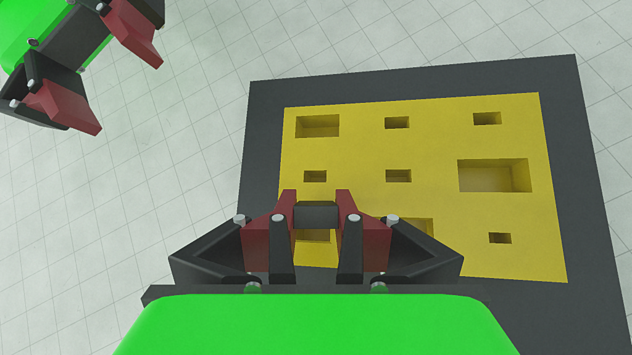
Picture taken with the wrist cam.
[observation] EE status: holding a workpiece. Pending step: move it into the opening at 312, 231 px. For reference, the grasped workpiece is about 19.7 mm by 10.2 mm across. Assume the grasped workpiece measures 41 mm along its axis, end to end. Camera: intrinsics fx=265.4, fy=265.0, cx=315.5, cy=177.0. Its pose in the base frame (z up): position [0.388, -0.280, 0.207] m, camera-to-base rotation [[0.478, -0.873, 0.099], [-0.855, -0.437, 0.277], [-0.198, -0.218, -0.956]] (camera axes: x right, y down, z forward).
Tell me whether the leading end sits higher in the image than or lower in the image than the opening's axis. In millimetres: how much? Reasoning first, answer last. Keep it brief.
Leading end at (316, 209), opening at (312, 231)
Gap along the axis ≈ 2.9 mm
Pushed straight in, it lands at (316, 209)
Its miss has a component of 21.4 px toward the top of the picture
Scale that way ≈ 1.7 px/mm
Offset = 21.4 / 1.7 = 12.6 mm
So: 12.6 mm higher
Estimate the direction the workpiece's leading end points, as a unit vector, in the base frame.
[0.07, 0.26, -0.96]
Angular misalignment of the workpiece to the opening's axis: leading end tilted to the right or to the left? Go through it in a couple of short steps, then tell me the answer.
Leading end at (316, 209)
30 mm back along its center line: (316, 214)
If it were straight, that would be at (303, 202)
The difference has a component of 12.0 px to the right
At about 2.05 px/mm, that's 12.0 / 2.05 = 5.9 mm
Its rear end leans asin(5.9 / 30) = 11° that way, so its leading end points to the left
So: Left
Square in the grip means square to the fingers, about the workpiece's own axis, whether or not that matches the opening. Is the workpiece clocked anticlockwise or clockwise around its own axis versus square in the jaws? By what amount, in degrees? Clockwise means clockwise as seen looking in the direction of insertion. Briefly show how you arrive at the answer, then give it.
Across its leading end, its midline runs from (299, 209) to (332, 209)
Square in the fingers, that would run from (299, 209) to (332, 209)
So it's rolled about 0°
So: 0 deg
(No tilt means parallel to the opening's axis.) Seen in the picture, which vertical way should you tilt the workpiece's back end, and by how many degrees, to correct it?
Up, 11°
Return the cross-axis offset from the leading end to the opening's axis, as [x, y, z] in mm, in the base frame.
[-12.2, -3.9, 0.0]
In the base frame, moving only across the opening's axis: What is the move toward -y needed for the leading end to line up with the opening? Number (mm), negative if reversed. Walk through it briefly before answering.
Move to the right ≈ -2.5 mm, along [0.49, -0.87, 0.00]
Move toward the bottom of the picture ≈ 12.6 mm, along [-0.87, -0.49, 0.00]
y: -2.5 × -0.87 + 12.6 × -0.49 = -4.0 mm
So: +4.0
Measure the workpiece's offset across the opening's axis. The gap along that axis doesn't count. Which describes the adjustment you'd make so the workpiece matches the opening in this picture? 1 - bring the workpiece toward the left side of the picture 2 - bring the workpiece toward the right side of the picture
1
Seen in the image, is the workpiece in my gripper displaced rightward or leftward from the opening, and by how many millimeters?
Rightward, 2.5 mm
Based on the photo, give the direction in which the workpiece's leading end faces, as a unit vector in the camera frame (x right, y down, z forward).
[0.00, 0.03, 1.00]
